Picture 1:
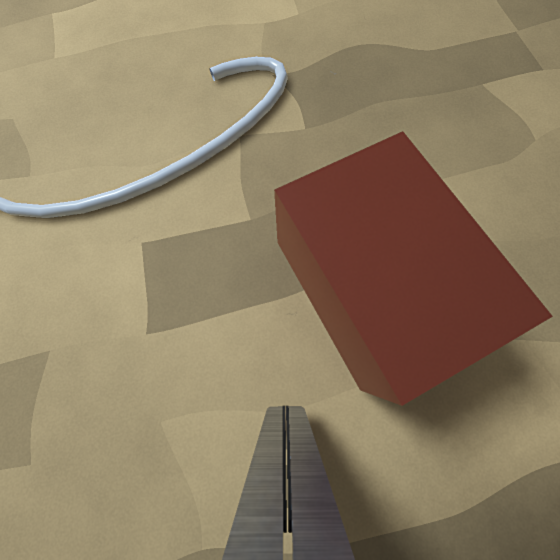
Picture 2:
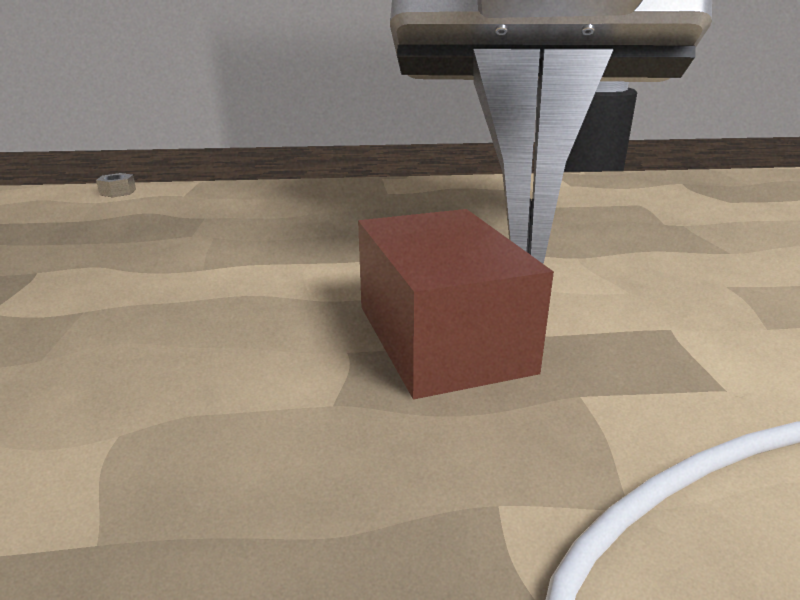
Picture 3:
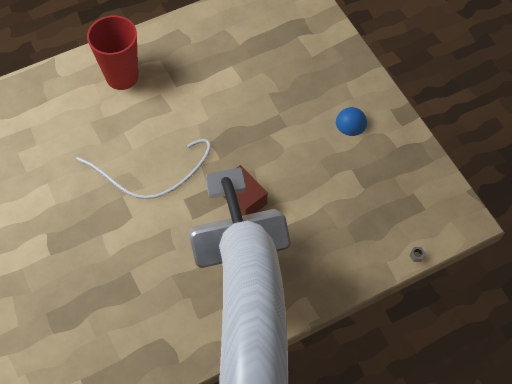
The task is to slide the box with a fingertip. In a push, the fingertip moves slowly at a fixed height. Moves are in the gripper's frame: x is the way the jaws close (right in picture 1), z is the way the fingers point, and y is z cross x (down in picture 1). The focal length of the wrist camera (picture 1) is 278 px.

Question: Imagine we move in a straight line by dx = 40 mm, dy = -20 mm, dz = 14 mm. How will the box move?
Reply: It slides, and turns counterclockwise by about 30° (seen from above).

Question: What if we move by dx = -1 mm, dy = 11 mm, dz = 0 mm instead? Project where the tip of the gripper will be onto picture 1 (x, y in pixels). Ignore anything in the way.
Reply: (283, 437)

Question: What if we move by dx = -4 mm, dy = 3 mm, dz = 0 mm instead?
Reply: (274, 419)
